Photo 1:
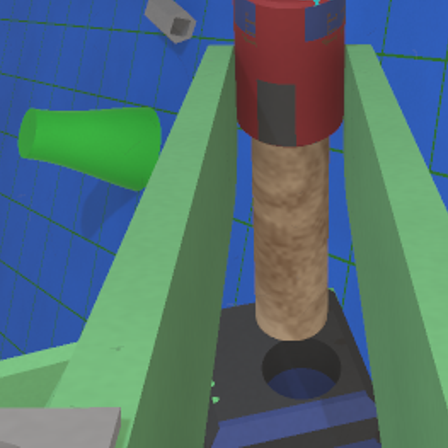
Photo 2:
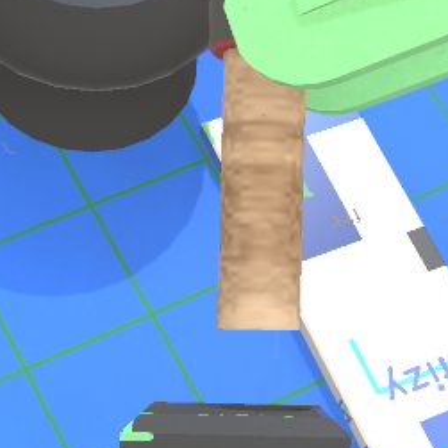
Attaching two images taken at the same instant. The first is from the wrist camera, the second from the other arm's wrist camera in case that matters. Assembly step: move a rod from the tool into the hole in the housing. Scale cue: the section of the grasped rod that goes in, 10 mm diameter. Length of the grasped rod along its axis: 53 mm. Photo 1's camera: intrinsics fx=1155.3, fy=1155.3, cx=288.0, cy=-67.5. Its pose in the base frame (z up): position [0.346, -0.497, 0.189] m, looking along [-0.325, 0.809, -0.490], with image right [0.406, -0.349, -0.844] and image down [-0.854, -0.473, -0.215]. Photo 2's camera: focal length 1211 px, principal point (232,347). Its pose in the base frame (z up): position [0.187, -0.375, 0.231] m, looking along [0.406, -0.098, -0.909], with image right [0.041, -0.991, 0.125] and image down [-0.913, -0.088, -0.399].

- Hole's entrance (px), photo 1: (301,367)
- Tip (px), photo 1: (291,313)
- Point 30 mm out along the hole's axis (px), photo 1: (301,200)
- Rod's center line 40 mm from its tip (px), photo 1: (289,71)
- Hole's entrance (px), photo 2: (264,408)
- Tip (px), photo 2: (258,329)
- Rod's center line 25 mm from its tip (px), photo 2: (263,122)
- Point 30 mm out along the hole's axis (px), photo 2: (269,162)
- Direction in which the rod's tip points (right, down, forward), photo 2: [-0.02, 1.00, 0.02]
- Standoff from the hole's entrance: 10 mm
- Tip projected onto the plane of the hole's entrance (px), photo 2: (256,408)
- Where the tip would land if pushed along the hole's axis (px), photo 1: (291,364)

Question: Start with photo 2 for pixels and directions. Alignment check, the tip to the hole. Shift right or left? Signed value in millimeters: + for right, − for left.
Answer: 1

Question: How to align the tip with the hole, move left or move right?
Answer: Right

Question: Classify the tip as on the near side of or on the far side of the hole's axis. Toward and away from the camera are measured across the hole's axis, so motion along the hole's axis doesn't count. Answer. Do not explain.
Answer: Near side

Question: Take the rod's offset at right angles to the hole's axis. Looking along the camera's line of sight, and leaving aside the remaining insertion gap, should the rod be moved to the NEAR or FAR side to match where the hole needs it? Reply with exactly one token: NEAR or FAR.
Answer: FAR
